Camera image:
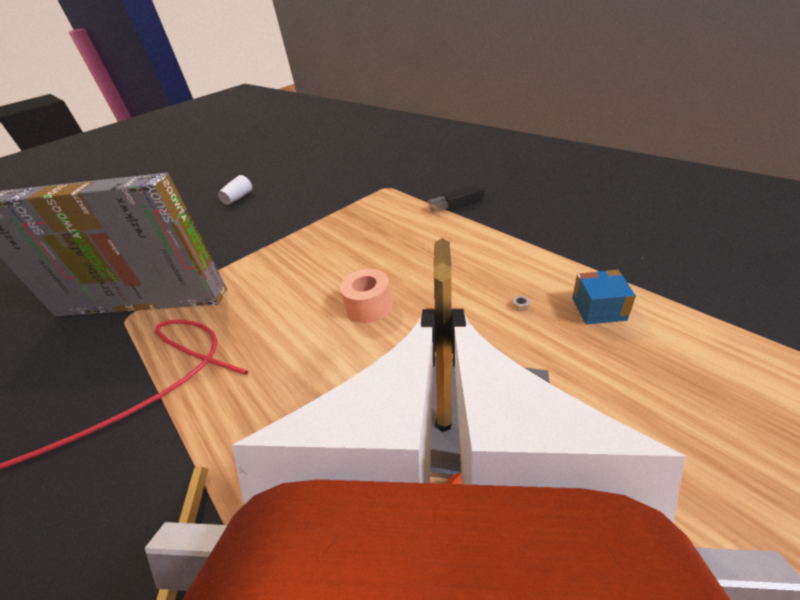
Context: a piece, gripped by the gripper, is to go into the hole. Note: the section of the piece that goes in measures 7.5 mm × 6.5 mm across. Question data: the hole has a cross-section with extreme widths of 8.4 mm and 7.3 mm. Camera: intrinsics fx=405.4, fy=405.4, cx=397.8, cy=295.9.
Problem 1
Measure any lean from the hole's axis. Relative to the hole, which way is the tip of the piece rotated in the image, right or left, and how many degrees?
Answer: Right, 4.7 degrees
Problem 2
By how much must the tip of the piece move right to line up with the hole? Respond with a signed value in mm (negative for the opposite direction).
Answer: -0.5
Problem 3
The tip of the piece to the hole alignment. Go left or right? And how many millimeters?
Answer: Left, 0.5 mm
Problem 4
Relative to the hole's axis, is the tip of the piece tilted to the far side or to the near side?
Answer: Near side
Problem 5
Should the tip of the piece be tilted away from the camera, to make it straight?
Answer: Yes
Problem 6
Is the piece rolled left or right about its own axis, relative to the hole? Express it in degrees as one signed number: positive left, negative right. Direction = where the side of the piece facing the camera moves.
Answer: -5.5
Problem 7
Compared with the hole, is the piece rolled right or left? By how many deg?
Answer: Right, 5.5°
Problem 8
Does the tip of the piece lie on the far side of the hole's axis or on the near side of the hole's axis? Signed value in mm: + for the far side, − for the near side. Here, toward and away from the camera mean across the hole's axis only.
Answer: 0.2
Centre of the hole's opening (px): x=443, y=424
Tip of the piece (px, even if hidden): x=444, y=421
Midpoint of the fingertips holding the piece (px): x=443, y=326
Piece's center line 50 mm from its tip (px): x=443, y=323
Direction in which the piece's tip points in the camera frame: [0.06, 0.90, 0.43]
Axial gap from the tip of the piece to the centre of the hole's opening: 2.1 mm
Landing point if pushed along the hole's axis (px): x=444, y=423
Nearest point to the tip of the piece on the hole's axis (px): x=443, y=421
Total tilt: 16.1°
